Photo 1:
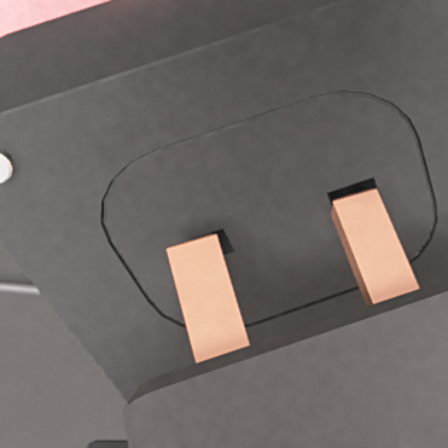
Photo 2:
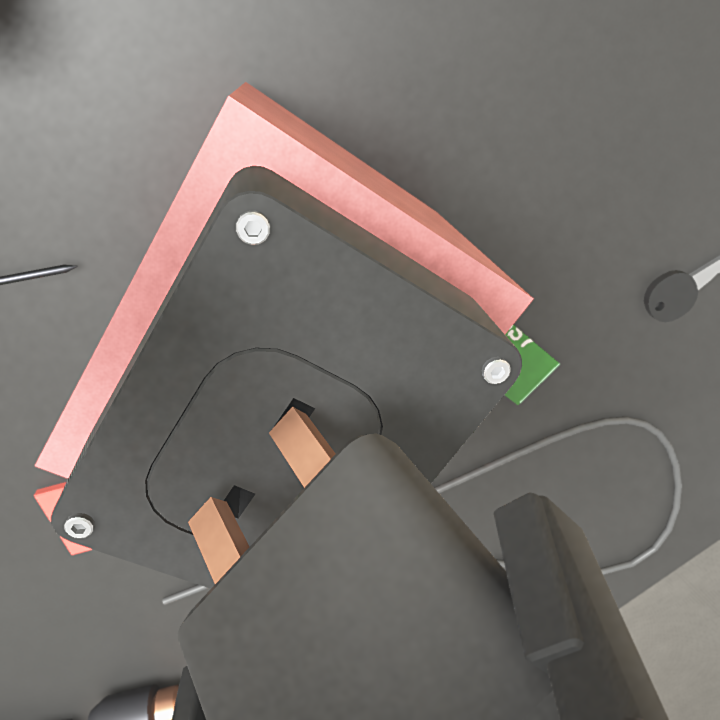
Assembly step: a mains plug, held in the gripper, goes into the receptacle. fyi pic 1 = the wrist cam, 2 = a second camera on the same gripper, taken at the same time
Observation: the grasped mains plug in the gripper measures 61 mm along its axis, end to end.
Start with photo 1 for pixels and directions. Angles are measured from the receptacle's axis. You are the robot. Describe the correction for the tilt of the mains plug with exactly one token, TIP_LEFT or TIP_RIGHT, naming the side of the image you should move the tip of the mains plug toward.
TIP_RIGHT

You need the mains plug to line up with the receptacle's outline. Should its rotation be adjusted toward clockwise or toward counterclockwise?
It should be adjusted toward counterclockwise.

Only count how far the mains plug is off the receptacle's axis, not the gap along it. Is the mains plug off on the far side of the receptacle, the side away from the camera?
No

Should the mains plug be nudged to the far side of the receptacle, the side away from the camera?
Yes

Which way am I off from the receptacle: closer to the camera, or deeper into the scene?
Closer to the camera.

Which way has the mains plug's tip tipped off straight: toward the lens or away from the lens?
Toward the lens, by 24.4°.

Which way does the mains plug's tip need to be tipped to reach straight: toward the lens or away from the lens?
Away from the lens, by 24.4°.

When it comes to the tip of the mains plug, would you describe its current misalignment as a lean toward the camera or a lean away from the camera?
Toward

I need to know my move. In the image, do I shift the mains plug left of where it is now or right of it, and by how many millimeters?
Right of it, 0.7 mm

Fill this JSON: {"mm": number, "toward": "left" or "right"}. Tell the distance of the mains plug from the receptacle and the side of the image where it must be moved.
{"mm": 0.7, "toward": "right"}
